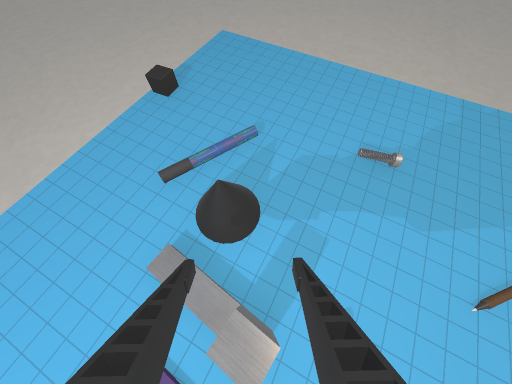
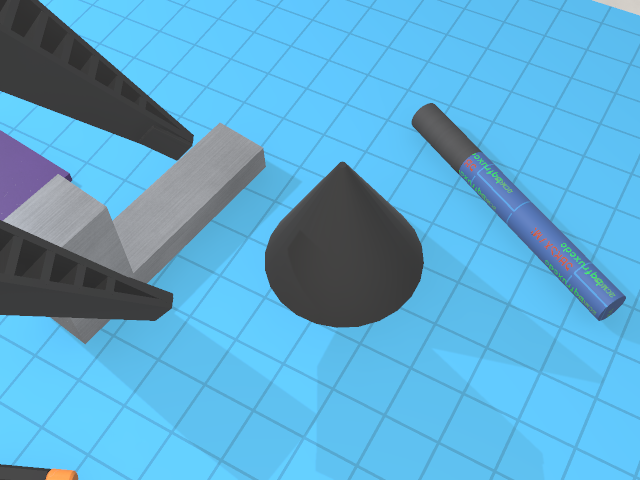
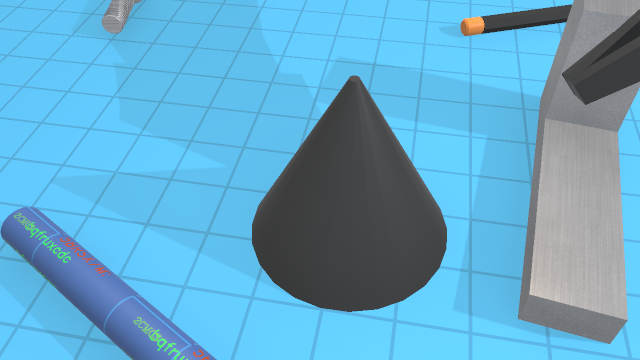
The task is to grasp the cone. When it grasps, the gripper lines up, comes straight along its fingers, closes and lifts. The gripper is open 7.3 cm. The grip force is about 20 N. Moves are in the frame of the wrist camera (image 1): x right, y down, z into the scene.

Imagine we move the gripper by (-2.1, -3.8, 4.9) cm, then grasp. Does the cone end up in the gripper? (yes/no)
no

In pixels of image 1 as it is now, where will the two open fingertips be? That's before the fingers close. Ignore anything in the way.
(189, 209) and (262, 208)

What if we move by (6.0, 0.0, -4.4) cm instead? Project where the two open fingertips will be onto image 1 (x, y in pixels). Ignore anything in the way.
(284, 297) and (421, 294)

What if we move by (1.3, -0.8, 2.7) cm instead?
(218, 244) and (301, 243)

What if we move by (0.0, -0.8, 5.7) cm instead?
(212, 237) and (282, 236)

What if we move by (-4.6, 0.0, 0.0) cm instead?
(133, 265) and (231, 264)

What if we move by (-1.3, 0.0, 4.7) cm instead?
(196, 248) and (270, 246)

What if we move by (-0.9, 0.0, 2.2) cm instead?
(192, 256) and (277, 254)

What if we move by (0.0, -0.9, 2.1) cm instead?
(202, 245) and (287, 244)

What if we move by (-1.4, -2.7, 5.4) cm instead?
(197, 220) and (268, 219)
